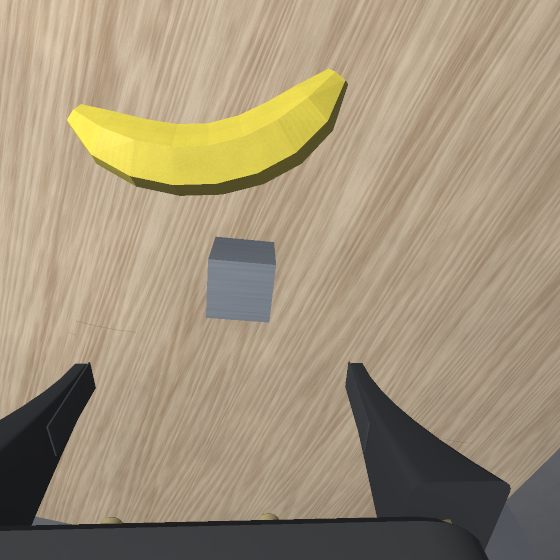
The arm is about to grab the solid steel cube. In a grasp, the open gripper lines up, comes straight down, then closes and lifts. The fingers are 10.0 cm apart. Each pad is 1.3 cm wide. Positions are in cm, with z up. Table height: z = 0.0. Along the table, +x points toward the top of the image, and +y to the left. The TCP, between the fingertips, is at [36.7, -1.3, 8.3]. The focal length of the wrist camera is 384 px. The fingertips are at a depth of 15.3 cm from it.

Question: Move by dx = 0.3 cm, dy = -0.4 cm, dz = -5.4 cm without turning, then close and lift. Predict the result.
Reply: It's held firmly, and lifts cleanly.
